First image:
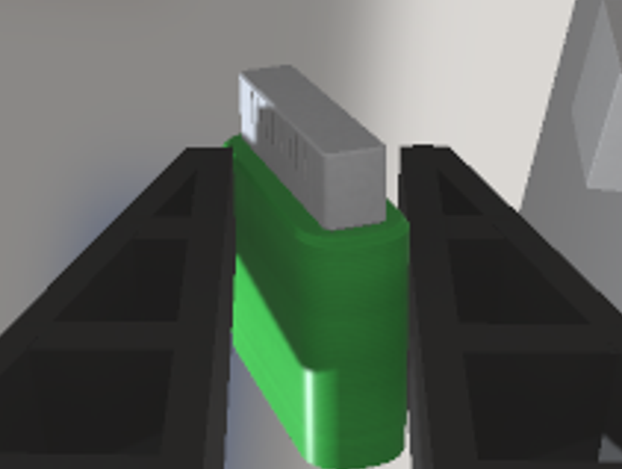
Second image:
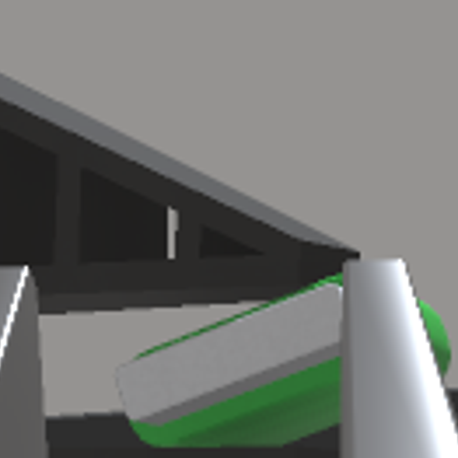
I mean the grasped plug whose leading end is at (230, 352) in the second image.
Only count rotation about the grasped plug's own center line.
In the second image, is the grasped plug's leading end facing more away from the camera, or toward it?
toward
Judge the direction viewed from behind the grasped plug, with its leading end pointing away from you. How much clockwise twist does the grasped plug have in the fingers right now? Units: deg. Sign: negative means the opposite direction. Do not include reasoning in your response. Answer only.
20
